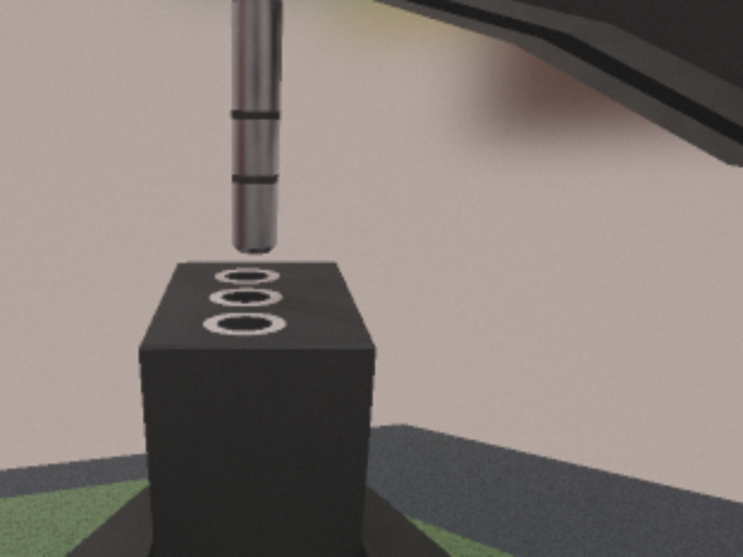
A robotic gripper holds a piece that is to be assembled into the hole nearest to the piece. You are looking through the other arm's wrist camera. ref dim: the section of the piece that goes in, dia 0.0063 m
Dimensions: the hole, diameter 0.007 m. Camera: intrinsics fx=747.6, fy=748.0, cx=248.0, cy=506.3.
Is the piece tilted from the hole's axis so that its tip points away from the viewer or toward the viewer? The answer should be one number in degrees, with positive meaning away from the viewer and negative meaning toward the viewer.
0.2

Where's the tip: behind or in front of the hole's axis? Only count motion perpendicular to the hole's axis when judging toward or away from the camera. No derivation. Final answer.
Behind

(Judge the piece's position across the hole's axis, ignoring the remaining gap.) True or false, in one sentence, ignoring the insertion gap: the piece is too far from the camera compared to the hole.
True, it is too far from the camera.

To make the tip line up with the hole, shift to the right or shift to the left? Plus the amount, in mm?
Left, 1 mm

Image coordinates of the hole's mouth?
[246, 297]

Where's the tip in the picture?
[254, 251]

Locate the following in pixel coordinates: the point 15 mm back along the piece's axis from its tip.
[255, 131]

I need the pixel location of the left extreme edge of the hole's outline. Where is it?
[221, 297]

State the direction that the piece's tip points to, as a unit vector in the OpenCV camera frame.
[-0.01, 0.87, 0.49]

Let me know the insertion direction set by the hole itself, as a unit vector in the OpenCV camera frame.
[0.01, 0.87, 0.49]

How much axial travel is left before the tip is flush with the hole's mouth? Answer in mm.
6 mm

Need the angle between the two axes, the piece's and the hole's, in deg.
1.0°
